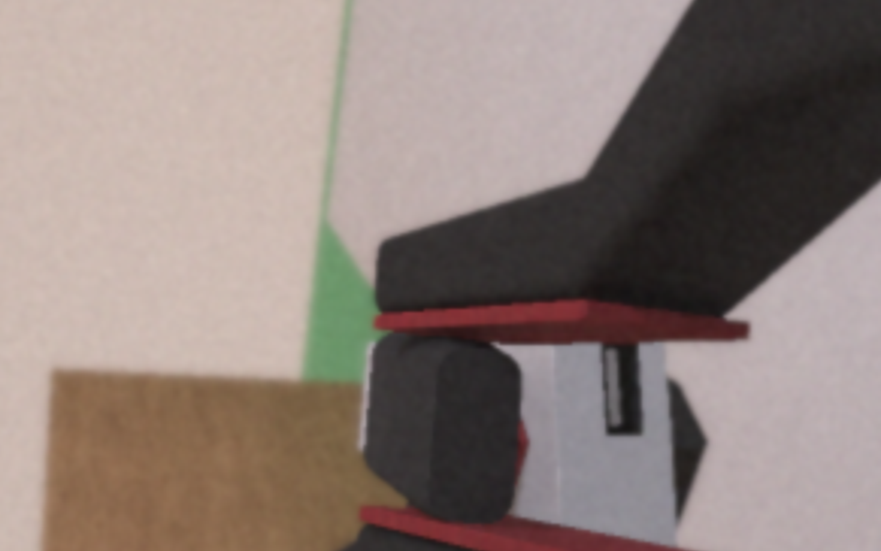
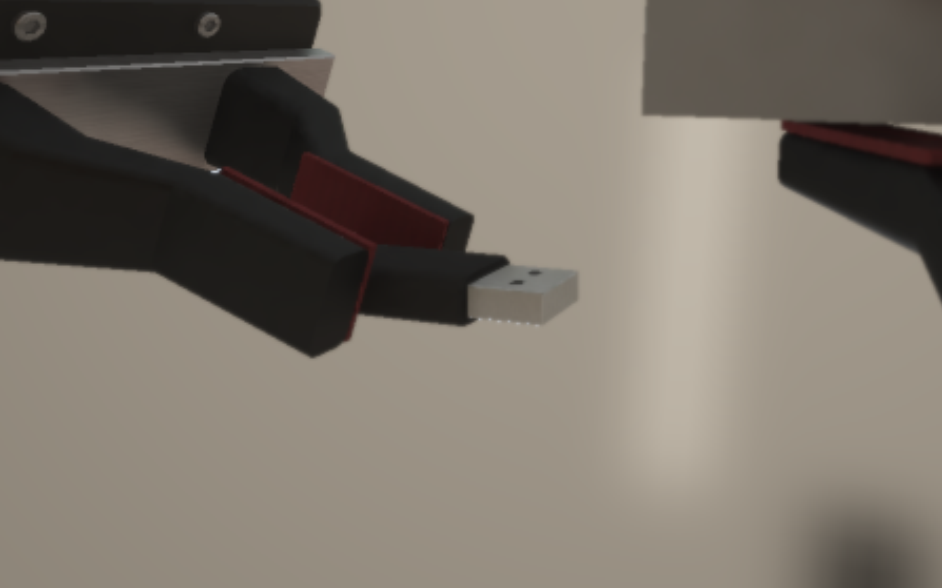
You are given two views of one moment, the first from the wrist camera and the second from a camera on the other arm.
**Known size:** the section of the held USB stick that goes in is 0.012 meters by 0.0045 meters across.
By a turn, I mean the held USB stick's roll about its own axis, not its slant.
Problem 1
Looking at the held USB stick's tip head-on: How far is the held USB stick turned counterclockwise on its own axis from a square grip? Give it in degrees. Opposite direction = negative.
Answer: 0
